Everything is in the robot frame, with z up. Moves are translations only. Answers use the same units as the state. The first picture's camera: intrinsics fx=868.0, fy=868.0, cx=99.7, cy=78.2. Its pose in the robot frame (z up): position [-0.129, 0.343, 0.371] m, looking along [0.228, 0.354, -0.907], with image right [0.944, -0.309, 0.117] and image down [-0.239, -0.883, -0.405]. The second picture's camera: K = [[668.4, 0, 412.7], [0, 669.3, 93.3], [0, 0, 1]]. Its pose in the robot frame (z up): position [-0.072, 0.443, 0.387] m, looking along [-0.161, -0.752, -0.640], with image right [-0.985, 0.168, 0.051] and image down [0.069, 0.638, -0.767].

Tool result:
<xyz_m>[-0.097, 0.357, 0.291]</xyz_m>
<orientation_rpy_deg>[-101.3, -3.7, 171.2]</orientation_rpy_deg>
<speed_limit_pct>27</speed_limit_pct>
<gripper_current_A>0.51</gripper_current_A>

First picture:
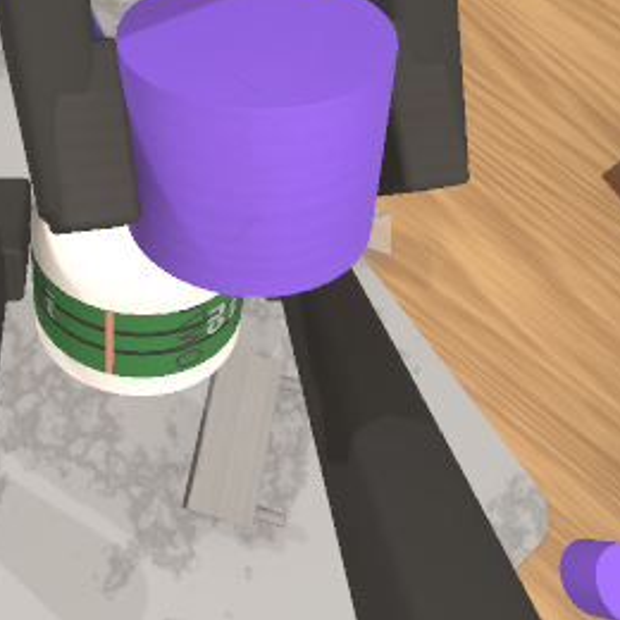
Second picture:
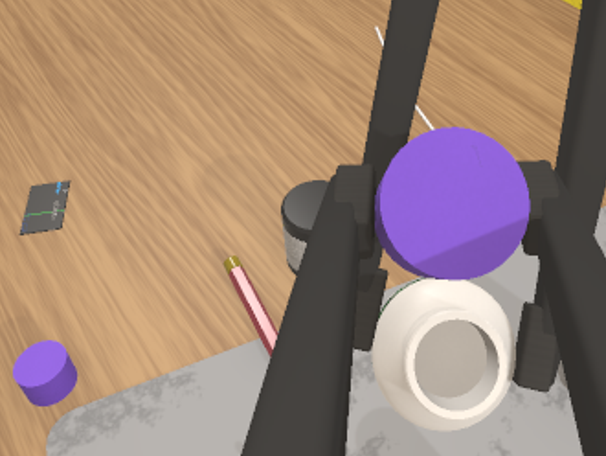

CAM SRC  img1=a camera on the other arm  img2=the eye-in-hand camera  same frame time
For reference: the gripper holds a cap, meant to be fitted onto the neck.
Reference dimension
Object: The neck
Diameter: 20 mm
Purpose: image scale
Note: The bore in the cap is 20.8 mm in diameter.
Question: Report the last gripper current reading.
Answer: 0.51 A

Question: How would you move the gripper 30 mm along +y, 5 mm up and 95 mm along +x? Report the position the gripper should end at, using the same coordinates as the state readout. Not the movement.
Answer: [-0.002, 0.387, 0.296]

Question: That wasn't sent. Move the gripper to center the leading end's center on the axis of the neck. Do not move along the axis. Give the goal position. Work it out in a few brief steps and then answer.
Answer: Now at [-0.097, 0.357, 0.291]
Move by [0.000, 0.024, -0.016]
x: -0.097 + 0.000 = -0.097
y: 0.357 + 0.024 = 0.381
z: 0.291 - 0.016 = 0.275
So: [-0.097, 0.381, 0.275]
